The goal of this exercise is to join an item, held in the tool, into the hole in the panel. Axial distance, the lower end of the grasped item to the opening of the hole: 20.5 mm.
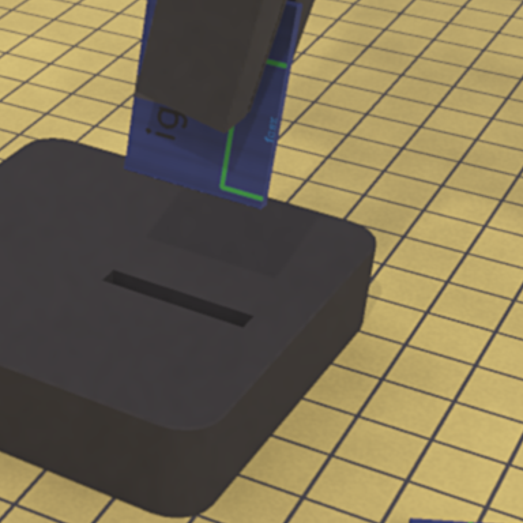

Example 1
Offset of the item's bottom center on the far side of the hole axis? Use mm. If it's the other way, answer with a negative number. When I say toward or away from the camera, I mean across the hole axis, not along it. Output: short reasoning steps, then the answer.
Bottom at (193, 187), hole at (176, 297)
Gap along the axis ≈ 20.5 mm
Pushed straight in, it lands at (183, 297)
Its miss has a component of 1.2 px farther from the camera
Scale that way ≈ 3.19 px/mm
Offset = 1.2 / 3.19 = 0.4 mm
Answer: 0.4
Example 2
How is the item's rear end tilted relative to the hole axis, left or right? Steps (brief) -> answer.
Bottom at (193, 187)
10 mm back along its center line: (202, 127)
If it were straight, that would be at (199, 130)
The difference has a component of 3.7 px right
At about 6.52 px/mm, that's 3.7 / 6.52 = 0.6 mm
Its rear end leans asin(0.6 / 10) = 3° that way, so its bottom points left
Answer: Right
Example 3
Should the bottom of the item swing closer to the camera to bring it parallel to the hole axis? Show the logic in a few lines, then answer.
If it were straight, the item would be seen about 62° from end-on
It's seen about 69° from end-on
Its rear end leans 69 - 62 = 7° farther from the camera, so its bottom points closer to the camera
Answer: No
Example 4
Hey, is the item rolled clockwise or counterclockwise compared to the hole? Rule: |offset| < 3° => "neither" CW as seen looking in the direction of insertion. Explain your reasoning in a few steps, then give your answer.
Across its bottom, its midline runs from (126, 168) to (263, 208)
Matched to the hole, that would run from (126, 168) to (263, 208)
So it's rolled about 0°
Answer: neither
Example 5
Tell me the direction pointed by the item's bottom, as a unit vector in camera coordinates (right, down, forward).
[-0.07, 0.89, 0.46]
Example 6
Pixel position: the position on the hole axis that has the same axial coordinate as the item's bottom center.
(186, 188)
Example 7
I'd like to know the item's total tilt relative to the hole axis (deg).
8
